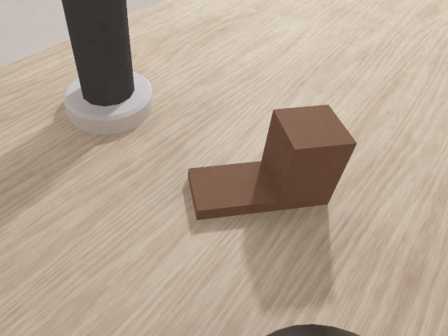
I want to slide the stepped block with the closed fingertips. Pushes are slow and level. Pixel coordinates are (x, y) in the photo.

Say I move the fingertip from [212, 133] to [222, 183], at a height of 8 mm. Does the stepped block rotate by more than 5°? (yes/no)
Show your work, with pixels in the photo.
In the photo, it goes mostly down.
The center of mass is at [286, 165]. Projected to the push's height, it's at [281, 182].
The push's line passes left of the center of mass.
Pushing down, left of the center of mass, turns it counterclockwise.
Answer: yes
